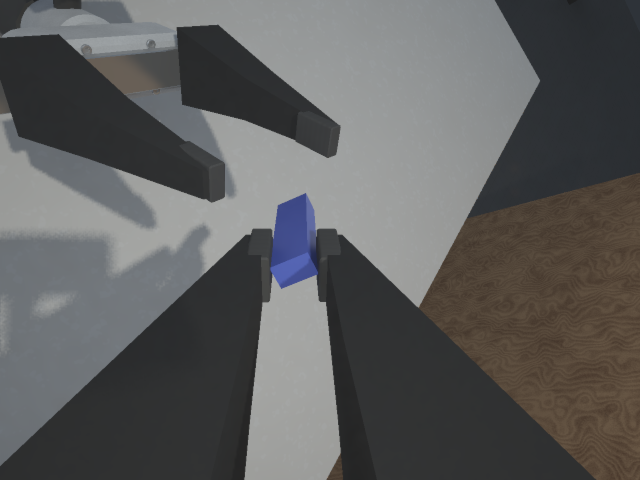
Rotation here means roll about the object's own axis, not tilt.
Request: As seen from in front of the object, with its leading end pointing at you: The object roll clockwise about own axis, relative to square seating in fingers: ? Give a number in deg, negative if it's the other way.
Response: 26
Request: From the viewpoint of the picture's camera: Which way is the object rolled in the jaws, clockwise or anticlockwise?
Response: Anticlockwise
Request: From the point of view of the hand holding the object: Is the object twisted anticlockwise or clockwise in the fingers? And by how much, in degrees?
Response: Anticlockwise, 26 degrees
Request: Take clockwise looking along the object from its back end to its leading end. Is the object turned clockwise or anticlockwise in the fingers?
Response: Anticlockwise
